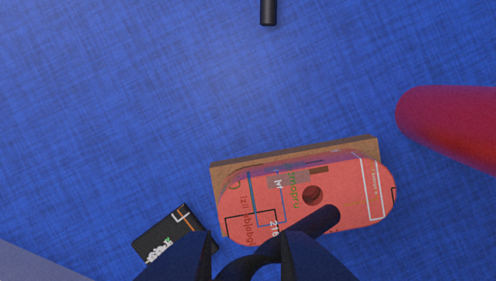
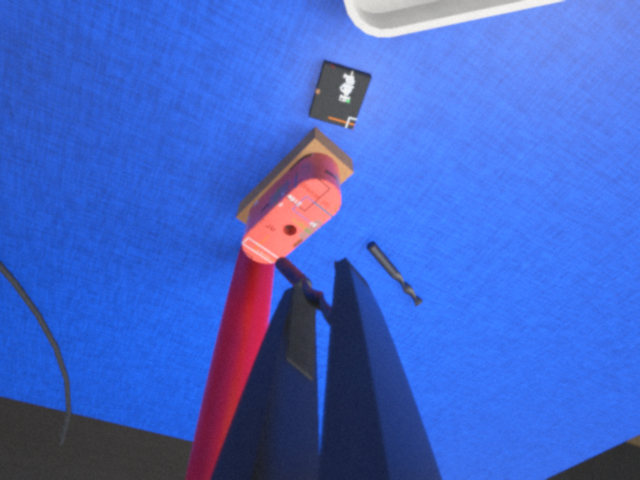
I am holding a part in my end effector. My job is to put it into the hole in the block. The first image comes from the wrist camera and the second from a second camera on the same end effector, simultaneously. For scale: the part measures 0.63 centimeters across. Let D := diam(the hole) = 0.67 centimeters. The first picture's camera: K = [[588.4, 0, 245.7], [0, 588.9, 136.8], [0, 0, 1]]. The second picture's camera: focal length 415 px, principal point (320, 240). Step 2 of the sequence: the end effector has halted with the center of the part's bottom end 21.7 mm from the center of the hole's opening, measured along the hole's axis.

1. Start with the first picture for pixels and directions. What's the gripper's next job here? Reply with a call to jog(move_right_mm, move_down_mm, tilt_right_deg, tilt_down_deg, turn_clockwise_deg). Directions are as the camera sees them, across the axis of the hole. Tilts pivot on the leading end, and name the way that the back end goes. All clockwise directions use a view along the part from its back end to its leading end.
jog(-2.4, -0.7, 32, -3, 0)
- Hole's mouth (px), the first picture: (312, 195)
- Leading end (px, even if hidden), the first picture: (331, 214)
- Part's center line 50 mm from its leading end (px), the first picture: (237, 275)
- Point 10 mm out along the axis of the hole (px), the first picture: (317, 202)
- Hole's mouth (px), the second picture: (289, 230)
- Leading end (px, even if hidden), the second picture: (281, 263)
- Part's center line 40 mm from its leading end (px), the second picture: (318, 300)
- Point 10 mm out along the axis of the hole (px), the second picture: (288, 243)
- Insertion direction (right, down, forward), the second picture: [0.00, -0.63, 0.78]
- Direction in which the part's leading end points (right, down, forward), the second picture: [-0.39, -0.26, 0.88]
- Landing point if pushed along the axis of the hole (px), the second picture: (285, 231)
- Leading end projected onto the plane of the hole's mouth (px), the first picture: (320, 197)
